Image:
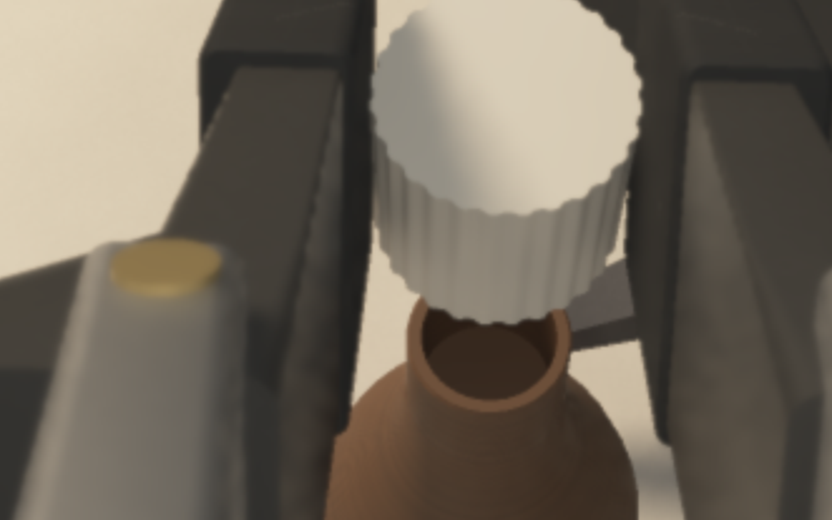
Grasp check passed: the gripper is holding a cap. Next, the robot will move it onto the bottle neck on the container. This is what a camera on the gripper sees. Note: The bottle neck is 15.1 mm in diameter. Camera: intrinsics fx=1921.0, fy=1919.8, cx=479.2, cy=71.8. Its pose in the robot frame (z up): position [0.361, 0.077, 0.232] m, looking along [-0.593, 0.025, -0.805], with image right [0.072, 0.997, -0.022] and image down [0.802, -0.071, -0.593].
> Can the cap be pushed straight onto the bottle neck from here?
Yes. It's lined up and straight, so push it straight on.
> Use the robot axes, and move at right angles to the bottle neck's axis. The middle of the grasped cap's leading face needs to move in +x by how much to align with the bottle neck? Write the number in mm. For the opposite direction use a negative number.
-0.3
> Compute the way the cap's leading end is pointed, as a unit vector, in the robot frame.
[-0.08, -0.05, -1.00]
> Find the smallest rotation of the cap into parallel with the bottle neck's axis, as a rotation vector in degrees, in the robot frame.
[0, 0, 0]
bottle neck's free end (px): (489, 336)
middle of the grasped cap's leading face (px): (496, 211)
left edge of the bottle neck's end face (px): (406, 330)
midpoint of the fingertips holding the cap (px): (503, 98)
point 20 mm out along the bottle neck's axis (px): (496, 233)
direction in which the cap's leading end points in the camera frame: [-0.03, 0.53, 0.85]
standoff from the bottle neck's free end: 24.3 mm
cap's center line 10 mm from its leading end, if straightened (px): (501, 148)
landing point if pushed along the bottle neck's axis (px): (487, 339)
